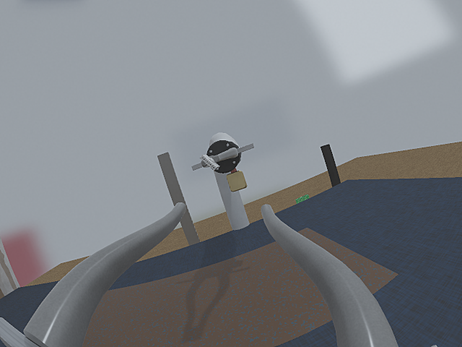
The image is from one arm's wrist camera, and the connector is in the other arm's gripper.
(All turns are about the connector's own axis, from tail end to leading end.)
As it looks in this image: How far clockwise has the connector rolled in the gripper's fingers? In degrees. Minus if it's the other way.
-29

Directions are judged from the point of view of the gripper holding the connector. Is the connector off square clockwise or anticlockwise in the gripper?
Clockwise

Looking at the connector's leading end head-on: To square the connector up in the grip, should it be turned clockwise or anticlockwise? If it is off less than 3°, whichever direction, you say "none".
Clockwise
